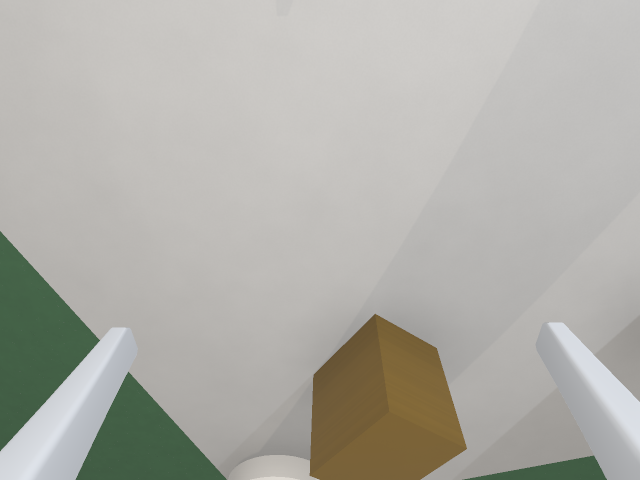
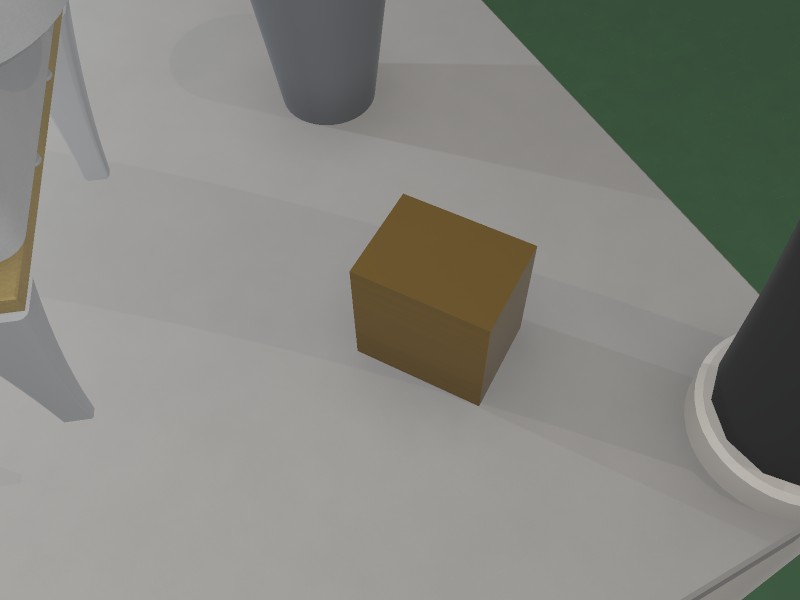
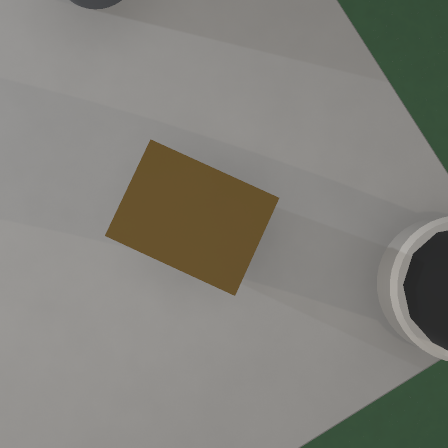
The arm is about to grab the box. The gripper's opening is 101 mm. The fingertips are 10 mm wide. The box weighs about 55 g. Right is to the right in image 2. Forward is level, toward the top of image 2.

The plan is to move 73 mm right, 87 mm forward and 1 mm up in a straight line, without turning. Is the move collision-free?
Yes.
